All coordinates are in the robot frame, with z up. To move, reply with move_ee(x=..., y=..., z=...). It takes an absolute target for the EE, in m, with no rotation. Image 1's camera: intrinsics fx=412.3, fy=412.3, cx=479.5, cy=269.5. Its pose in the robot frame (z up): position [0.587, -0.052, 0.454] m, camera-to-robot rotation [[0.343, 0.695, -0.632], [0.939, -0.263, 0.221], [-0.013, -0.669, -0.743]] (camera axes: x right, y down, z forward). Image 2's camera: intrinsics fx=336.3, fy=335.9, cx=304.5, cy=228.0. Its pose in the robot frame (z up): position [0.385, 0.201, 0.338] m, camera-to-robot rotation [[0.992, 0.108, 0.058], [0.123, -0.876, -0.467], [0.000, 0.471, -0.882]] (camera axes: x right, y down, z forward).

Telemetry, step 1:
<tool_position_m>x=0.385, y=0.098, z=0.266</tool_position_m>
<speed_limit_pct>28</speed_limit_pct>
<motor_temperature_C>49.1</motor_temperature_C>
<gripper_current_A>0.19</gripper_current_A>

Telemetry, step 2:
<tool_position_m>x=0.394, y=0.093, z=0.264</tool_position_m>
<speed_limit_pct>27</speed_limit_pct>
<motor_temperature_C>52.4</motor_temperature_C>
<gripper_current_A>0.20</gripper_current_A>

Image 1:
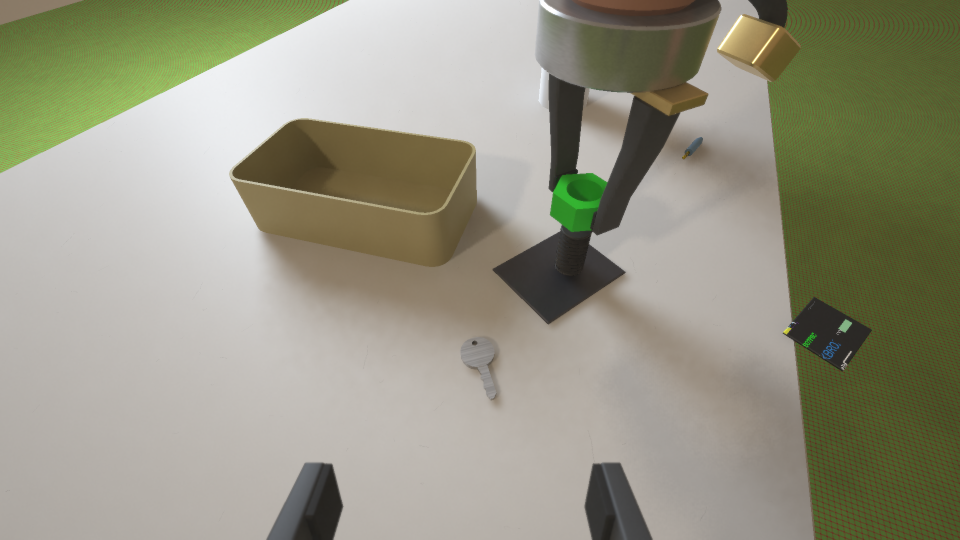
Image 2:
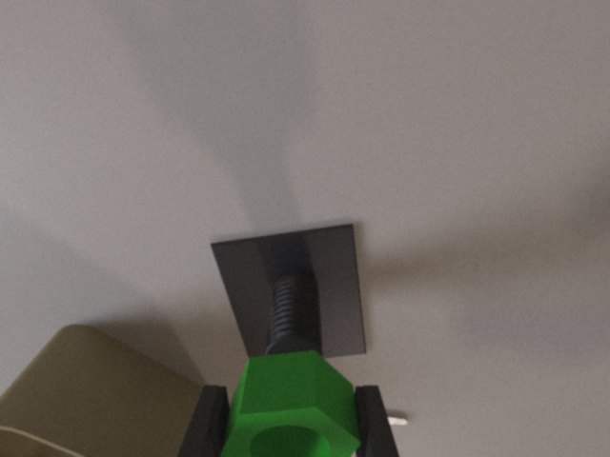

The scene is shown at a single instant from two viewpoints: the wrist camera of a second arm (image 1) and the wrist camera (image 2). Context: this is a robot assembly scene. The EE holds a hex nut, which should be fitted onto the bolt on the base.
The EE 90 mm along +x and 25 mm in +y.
move_ee(x=0.484, y=0.118, z=0.264)
